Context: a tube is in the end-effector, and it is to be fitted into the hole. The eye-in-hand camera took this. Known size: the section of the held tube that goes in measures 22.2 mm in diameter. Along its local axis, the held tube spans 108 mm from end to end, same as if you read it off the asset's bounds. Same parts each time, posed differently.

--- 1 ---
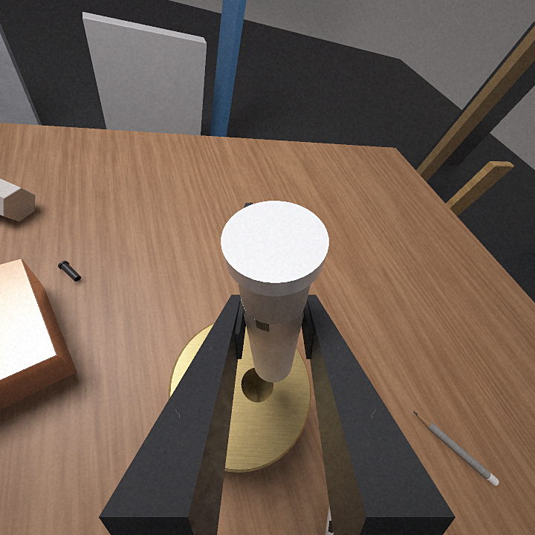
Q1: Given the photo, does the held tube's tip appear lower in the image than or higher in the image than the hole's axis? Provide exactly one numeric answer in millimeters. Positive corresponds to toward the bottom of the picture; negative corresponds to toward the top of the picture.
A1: -3.4

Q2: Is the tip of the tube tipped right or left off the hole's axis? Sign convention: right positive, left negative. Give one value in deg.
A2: +15.8

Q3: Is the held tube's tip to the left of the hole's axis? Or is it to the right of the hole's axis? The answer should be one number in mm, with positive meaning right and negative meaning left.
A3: -0.5
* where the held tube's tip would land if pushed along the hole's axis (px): [256, 379]
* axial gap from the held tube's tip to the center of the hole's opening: 40.7 mm

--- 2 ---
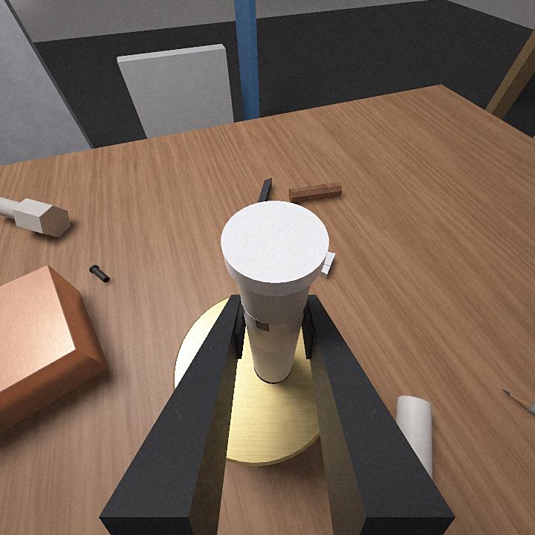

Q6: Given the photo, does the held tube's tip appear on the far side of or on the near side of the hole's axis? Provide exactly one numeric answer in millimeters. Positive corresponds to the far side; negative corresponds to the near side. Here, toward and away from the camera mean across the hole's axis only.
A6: 0.0

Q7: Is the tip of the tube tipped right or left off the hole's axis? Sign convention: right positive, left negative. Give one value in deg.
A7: 0.0

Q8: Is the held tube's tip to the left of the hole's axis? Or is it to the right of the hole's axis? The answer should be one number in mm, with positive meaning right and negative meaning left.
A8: 0.0

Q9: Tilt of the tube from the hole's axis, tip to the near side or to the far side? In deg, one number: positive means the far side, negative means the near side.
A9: 0.0
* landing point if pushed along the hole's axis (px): [273, 363]
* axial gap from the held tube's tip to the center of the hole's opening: 1.8 mm

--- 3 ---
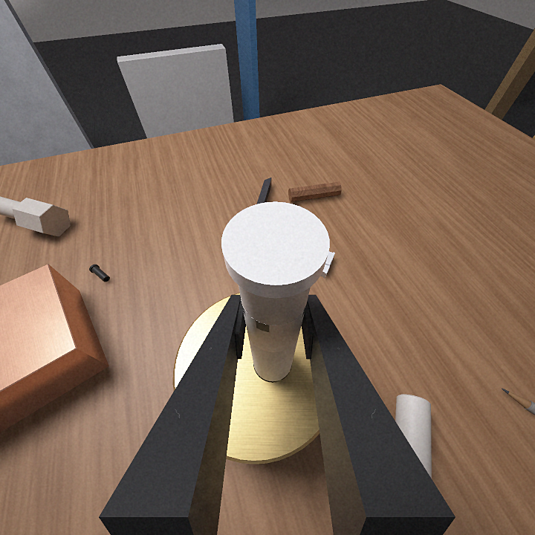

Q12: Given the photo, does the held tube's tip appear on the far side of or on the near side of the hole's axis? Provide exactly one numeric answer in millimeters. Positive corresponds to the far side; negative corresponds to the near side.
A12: -0.2

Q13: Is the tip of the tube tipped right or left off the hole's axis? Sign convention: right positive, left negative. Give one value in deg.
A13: -0.2

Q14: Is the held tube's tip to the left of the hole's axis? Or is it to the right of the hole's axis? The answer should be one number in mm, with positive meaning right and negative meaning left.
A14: 0.0

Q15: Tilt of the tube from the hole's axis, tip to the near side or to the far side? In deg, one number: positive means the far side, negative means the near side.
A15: +0.6
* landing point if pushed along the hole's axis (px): [272, 362]
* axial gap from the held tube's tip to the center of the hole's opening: 1.8 mm

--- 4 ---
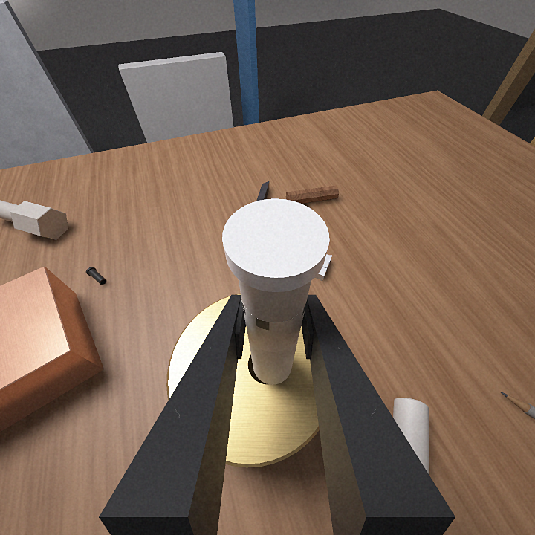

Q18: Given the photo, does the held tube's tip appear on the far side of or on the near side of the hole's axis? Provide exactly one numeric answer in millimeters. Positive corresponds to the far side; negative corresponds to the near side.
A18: -0.9

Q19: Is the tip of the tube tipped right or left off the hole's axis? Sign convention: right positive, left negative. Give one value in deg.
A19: -0.3

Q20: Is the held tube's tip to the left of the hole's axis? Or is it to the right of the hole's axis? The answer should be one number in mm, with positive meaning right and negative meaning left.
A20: +2.8

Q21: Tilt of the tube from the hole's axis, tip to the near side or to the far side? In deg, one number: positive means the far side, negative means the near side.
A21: -0.1
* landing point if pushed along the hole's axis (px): [272, 365]
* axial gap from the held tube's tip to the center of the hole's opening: 1.1 mm

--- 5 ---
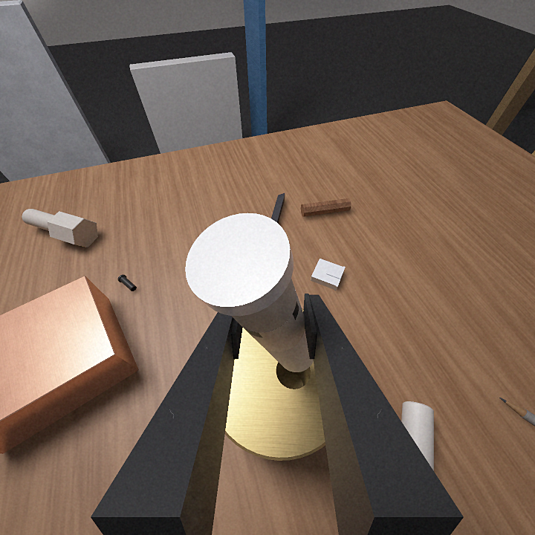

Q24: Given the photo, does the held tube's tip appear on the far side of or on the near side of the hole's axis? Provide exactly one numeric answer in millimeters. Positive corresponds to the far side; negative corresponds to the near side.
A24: +3.3

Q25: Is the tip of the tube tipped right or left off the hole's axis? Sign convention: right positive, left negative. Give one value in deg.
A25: +10.3

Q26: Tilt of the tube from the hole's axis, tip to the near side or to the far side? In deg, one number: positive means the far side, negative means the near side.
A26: +8.9
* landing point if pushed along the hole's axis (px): [293, 365]
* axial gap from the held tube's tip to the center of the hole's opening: 26.7 mm

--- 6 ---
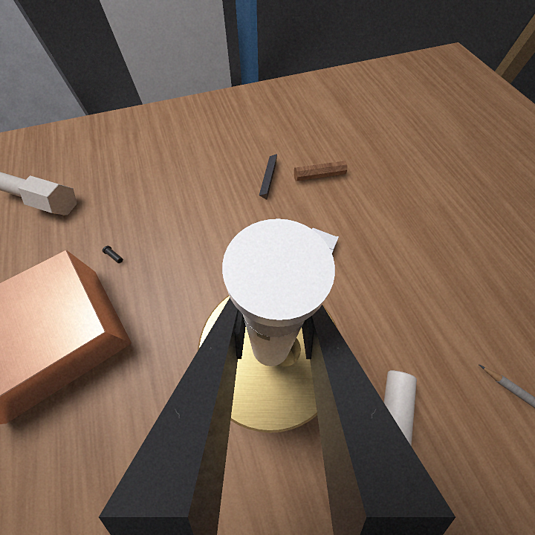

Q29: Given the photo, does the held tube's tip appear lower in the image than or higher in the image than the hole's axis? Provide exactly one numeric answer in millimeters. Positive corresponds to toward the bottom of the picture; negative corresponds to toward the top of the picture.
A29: +2.4

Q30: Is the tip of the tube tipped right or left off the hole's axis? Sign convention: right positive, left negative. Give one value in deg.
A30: 0.0

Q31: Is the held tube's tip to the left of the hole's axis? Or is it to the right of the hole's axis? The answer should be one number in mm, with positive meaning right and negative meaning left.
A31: -9.1

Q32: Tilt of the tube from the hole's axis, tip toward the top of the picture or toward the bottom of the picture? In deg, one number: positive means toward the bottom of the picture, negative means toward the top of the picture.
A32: 0.0
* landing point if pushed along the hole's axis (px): [270, 352]

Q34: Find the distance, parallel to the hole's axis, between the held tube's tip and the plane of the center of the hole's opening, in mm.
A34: Can't tell exactly from nearly end-on: about 6 to 26 mm. A side view would settle it.

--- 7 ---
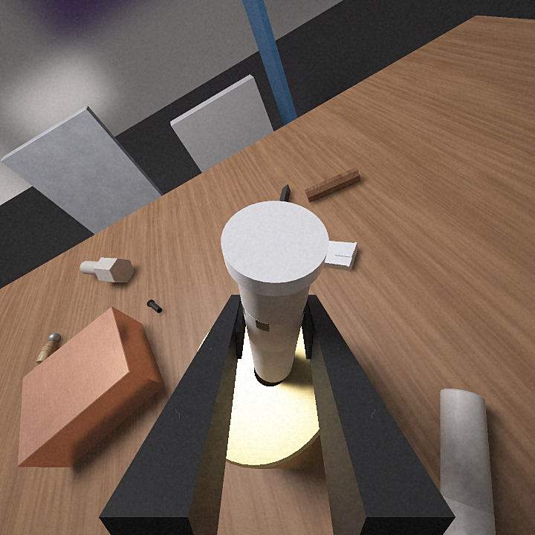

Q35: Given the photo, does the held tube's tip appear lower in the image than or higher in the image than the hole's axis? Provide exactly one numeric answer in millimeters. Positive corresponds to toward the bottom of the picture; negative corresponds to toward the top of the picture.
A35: -0.8

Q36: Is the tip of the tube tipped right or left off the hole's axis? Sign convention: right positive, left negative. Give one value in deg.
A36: -20.7

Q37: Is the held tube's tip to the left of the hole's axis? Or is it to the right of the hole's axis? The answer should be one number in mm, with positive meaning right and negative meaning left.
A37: +2.4
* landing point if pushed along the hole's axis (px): [275, 364]
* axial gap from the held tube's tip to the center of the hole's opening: 3.7 mm
